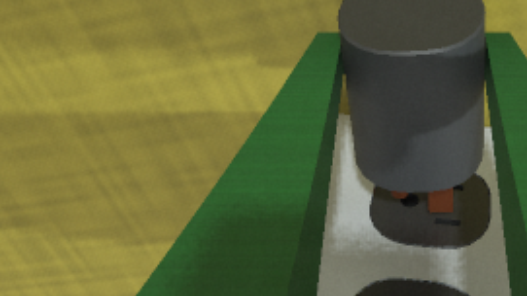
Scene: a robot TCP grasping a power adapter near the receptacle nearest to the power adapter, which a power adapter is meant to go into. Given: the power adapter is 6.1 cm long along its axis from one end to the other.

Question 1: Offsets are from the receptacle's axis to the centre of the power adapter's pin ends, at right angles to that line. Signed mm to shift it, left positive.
-3 mm

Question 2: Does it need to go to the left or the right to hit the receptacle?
right

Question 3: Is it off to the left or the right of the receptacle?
left

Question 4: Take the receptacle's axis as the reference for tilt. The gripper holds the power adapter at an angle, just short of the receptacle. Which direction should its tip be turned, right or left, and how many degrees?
Left, 3 degrees

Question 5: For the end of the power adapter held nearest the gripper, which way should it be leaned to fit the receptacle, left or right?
right

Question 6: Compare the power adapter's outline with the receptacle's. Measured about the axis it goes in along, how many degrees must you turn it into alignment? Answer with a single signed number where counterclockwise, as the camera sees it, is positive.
-7 degrees

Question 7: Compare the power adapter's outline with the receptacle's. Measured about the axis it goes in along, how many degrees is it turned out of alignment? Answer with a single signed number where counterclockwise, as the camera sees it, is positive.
+7 degrees

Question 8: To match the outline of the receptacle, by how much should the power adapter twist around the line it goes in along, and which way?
Clockwise, 7°.

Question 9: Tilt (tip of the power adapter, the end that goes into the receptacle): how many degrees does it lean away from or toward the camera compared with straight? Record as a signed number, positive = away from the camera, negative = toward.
4°

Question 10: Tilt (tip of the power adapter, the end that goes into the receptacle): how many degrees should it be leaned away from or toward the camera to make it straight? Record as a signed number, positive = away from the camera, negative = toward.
-4°
